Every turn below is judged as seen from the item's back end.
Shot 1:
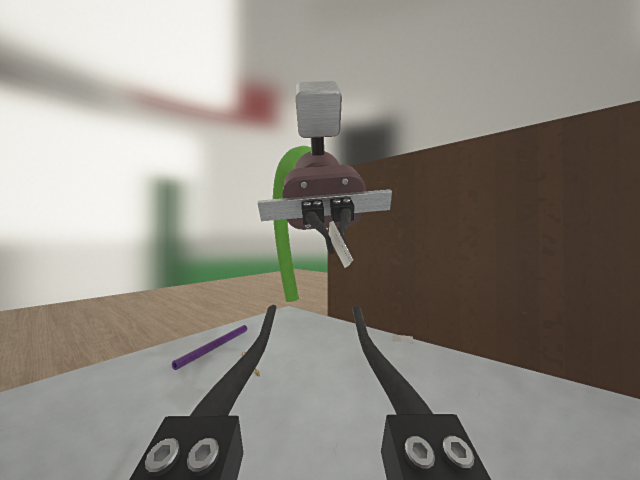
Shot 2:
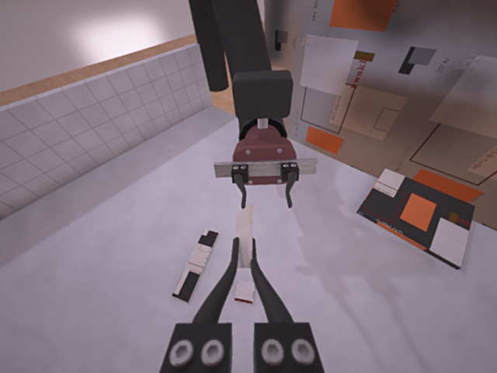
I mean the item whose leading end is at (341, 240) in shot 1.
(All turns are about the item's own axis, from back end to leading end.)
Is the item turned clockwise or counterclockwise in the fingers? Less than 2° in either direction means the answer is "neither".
Clockwise
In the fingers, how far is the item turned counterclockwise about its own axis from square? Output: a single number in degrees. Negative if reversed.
-19.9
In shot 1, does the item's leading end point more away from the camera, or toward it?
Toward
